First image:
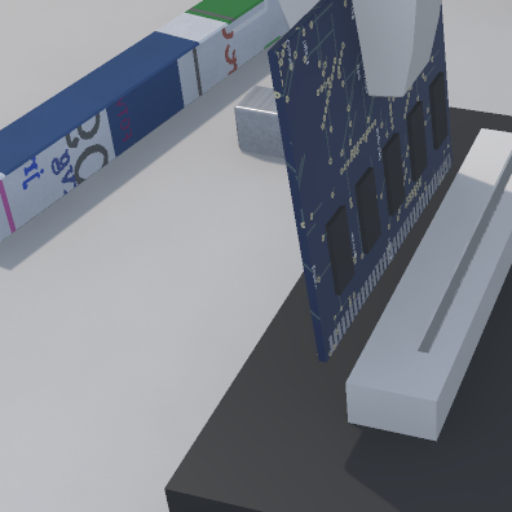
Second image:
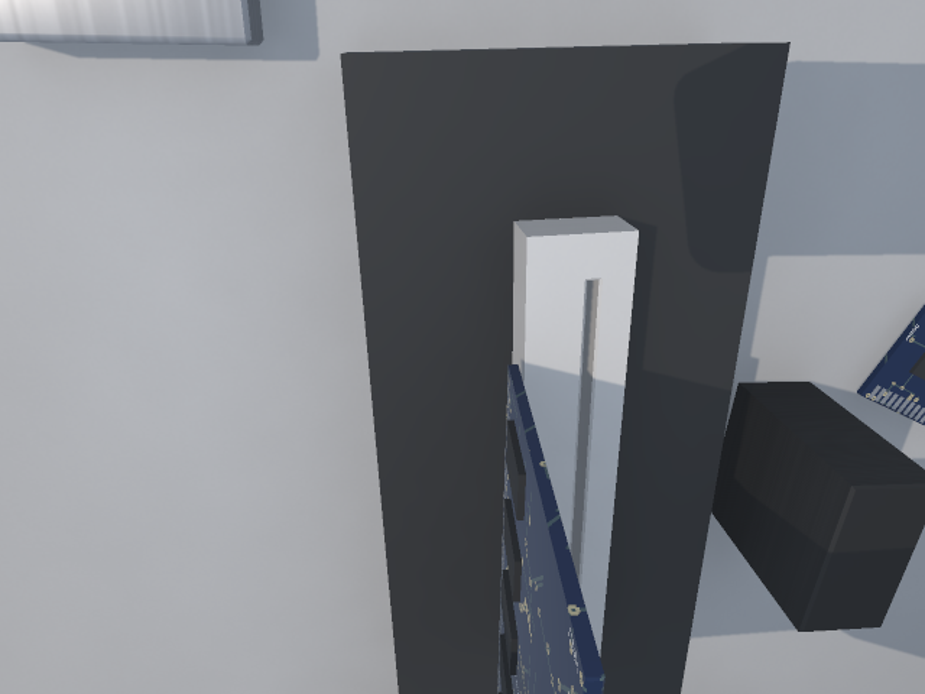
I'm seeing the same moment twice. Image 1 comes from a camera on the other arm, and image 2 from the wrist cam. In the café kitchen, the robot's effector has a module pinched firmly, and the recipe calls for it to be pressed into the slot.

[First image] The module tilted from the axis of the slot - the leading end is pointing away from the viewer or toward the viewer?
toward

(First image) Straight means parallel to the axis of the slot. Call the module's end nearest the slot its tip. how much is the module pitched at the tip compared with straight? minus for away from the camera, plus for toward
+3°

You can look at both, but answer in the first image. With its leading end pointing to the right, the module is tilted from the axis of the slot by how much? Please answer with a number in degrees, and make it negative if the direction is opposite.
4

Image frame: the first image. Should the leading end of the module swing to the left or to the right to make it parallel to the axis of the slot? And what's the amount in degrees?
left, 4°

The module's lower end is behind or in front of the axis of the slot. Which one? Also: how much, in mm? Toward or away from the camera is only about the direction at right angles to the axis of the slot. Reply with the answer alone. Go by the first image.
in front, 8.0 mm

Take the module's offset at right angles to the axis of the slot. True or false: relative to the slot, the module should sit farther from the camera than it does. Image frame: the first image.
True

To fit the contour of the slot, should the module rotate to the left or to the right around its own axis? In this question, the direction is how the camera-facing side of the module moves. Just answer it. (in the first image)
right

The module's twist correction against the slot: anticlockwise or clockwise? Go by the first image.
The twist correction is anticlockwise.
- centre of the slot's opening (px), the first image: [475, 239]
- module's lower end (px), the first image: [393, 252]
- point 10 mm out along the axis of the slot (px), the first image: [476, 199]
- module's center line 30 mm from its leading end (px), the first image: [378, 116]
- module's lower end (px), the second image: [506, 552]
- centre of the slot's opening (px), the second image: [580, 481]
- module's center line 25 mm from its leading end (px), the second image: [523, 668]
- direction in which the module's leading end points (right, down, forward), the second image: [-0.04, -0.39, 0.92]
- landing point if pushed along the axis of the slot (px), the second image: [503, 543]
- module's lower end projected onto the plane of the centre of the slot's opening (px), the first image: [393, 261]
